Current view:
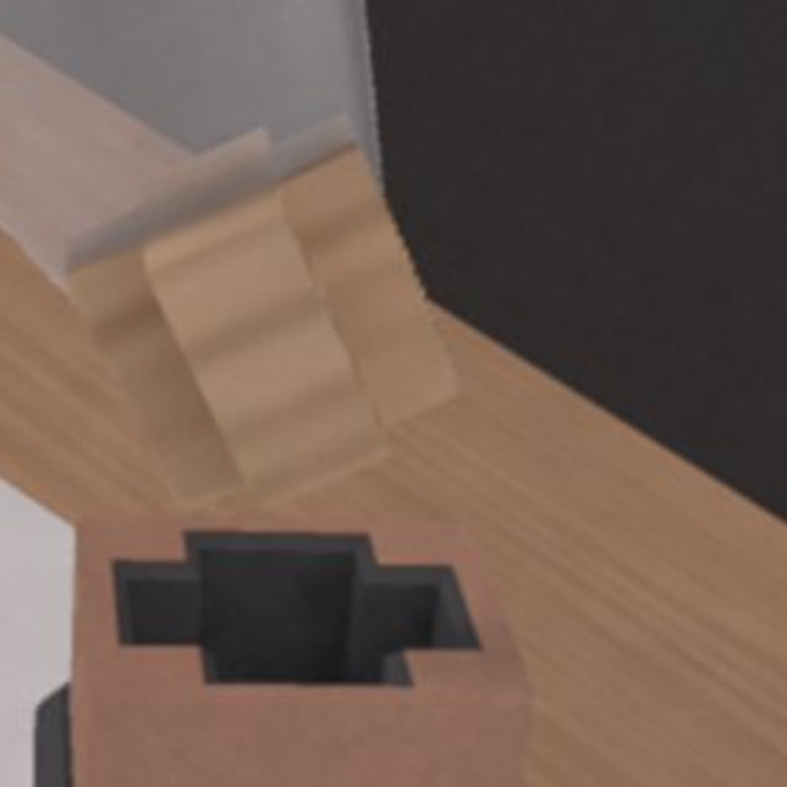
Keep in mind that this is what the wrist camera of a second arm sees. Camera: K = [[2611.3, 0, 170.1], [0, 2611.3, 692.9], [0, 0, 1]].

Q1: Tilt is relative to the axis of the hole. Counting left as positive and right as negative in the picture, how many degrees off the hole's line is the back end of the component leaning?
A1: 27°

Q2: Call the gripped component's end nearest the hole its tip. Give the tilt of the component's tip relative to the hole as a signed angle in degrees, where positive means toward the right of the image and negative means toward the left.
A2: +27°

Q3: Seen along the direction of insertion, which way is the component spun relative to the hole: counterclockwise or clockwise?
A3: It's spun clockwise.

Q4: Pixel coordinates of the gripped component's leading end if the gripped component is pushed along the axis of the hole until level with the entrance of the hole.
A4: [300, 628]

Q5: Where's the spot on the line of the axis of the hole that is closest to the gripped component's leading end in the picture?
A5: [306, 408]

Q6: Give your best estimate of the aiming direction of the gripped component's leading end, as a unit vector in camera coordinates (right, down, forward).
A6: [0.42, 0.81, 0.42]

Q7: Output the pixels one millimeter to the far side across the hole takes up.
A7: 11.0

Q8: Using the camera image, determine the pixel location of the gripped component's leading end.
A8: [315, 430]

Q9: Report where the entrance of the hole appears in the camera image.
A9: [291, 603]

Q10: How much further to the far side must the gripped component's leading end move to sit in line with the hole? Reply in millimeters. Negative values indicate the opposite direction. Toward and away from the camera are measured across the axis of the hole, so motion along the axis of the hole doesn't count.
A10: 2.2
